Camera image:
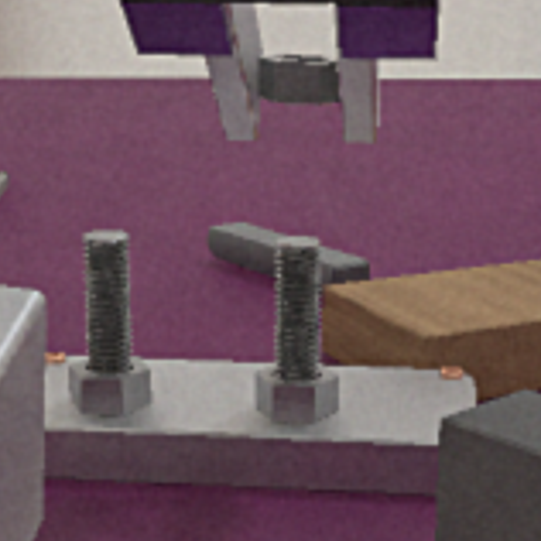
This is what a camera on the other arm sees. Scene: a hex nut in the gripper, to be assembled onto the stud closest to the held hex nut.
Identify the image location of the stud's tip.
(298, 241)
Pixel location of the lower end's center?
(300, 99)
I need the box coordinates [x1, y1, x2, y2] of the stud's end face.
[275, 236, 320, 246]
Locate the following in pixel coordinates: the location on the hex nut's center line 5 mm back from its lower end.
(301, 75)
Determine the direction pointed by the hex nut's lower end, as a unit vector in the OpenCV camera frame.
[-0.04, 0.97, 0.24]
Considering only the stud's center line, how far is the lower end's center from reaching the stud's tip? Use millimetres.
30 mm
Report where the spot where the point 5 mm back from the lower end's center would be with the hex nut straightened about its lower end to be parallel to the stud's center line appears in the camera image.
(300, 75)
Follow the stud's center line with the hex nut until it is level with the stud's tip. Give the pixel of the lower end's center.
(299, 242)
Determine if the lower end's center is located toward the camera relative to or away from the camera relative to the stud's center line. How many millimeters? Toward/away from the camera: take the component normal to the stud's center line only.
Unclear from this view: probably between 6 mm toward and 8 mm away. I'd look again from closer, or from another side.
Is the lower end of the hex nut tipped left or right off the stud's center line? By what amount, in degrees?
Left, 2 degrees
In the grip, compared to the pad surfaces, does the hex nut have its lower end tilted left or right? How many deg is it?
Left, 2 degrees
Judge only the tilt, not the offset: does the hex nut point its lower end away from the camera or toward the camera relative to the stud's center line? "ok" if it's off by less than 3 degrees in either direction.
ok
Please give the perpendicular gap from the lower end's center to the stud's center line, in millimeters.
1 mm
